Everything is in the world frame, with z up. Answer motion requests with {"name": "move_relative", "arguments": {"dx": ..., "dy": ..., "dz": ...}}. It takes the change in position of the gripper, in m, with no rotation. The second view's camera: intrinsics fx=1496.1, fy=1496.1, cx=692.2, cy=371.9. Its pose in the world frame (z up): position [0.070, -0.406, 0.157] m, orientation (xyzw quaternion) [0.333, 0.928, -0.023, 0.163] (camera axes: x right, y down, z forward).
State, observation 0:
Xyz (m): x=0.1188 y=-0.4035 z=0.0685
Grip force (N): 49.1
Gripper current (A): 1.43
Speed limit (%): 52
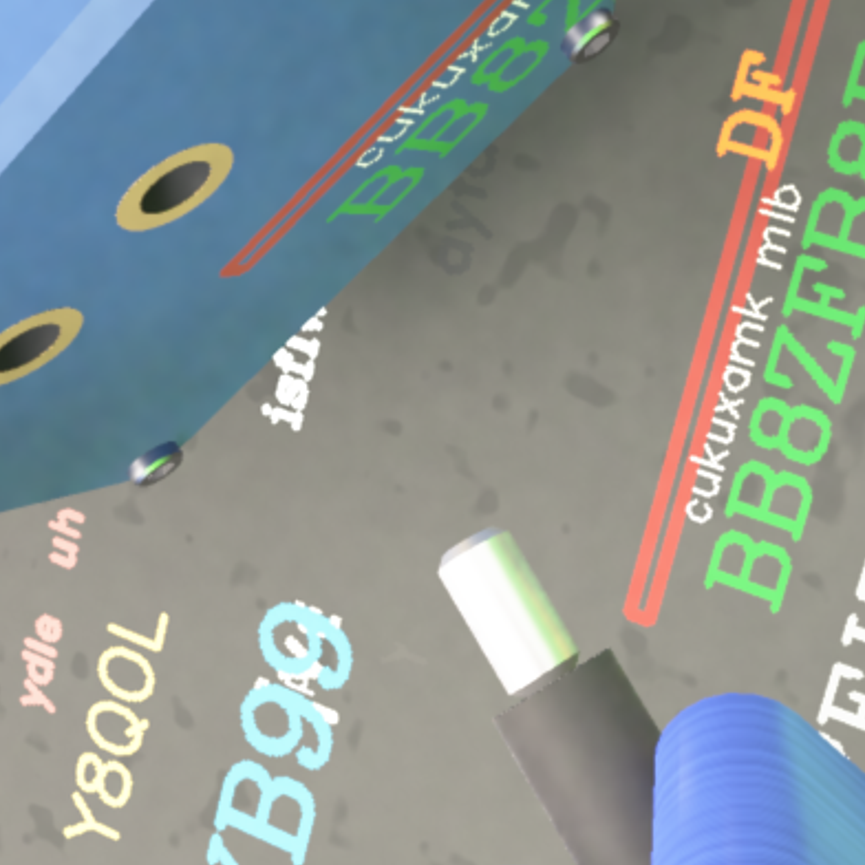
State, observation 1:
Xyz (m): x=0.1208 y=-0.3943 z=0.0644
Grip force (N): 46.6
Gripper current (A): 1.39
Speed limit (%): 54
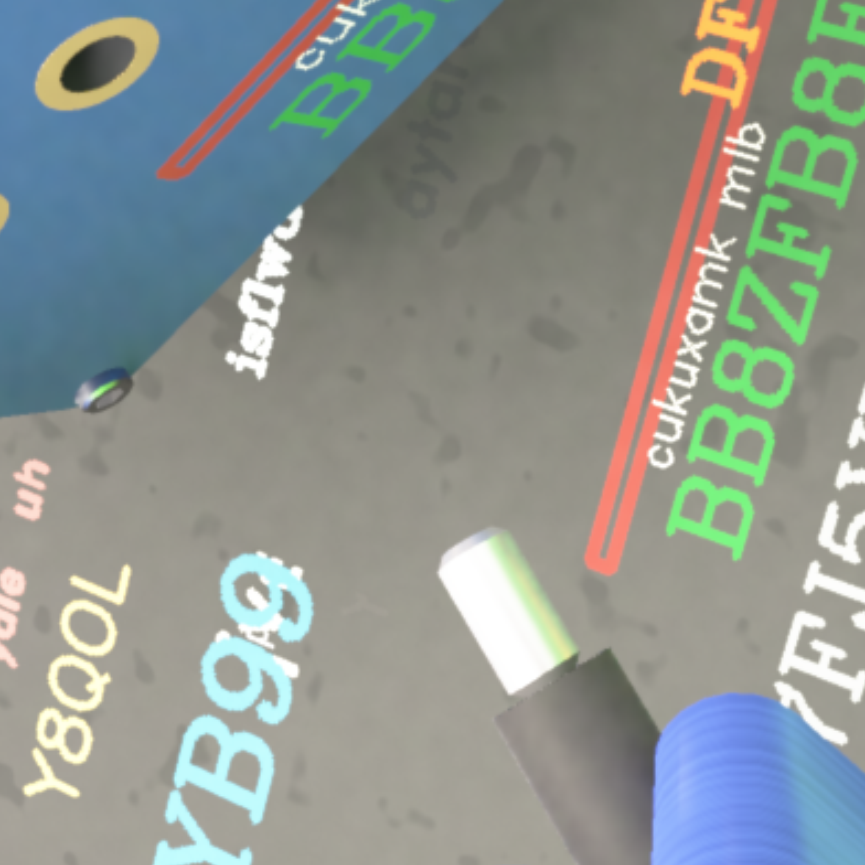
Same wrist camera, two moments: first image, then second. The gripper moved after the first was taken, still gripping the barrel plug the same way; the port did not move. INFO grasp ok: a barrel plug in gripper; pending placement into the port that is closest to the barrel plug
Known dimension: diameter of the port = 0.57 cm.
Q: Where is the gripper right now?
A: x=0.1208 y=-0.3943 z=0.0644
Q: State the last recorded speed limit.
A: 54%
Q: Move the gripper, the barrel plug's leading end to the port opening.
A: {"name": "move_relative", "arguments": {"dx": -0.0009, "dy": -0.0418, "dz": 0.0036}}
